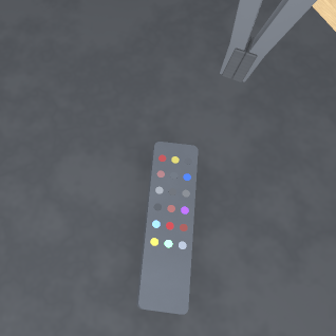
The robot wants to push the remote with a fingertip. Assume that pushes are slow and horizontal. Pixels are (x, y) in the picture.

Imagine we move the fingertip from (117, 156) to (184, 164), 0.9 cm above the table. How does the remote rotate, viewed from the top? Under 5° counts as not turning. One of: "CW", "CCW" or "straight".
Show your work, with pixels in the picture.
In the picture, it goes mostly right.
The center of mass is at (168, 224).
The push's line passes above the center of mass.
Pushing right, above the center of mass, turns it clockwise.
Answer: CW
